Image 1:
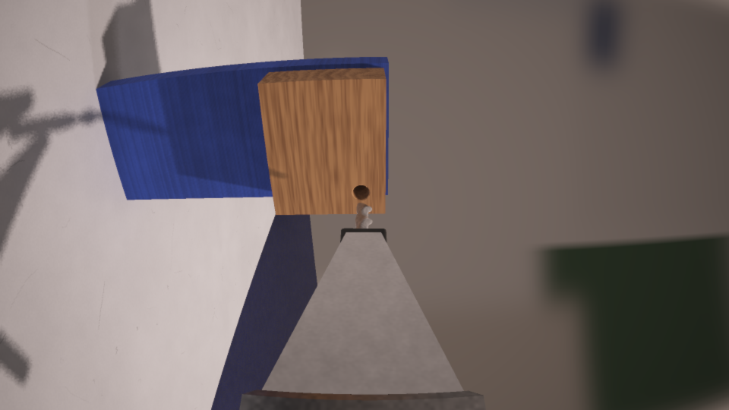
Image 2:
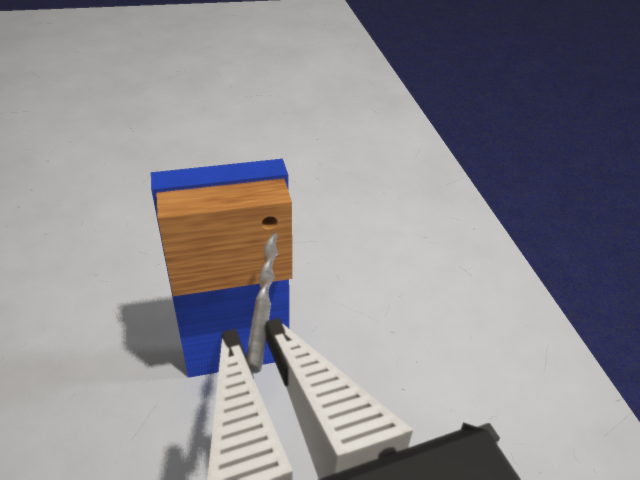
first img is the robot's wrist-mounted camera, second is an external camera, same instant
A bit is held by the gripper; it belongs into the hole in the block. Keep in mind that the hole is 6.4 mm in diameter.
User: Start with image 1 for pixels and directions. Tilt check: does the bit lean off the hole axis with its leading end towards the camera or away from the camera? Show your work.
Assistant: If it were straight, the bit would be seen about 32° from end-on
It's seen about 16° from end-on
Its tail end leans 32 - 16 = 16° towards the camera, so its leading end points away from the camera
Answer: Away
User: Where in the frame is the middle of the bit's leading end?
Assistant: x=364, y=207
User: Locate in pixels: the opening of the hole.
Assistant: x=361, y=192
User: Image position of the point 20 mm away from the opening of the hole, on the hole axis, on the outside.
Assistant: x=360, y=222
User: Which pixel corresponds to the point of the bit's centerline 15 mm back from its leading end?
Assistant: x=363, y=220
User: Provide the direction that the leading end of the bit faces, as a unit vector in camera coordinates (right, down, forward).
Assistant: [0.01, -0.28, 0.96]
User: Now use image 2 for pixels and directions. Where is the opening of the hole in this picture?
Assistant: x=269, y=222
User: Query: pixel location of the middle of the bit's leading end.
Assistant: x=273, y=237
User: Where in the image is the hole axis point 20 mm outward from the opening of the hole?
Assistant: x=278, y=254
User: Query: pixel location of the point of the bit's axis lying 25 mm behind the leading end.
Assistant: x=266, y=281
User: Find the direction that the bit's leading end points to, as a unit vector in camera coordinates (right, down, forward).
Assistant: [0.04, -0.65, 0.76]
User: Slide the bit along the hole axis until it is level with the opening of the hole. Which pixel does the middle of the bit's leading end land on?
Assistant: x=268, y=220
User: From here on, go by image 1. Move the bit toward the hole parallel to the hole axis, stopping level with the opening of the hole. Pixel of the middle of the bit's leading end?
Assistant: x=364, y=191
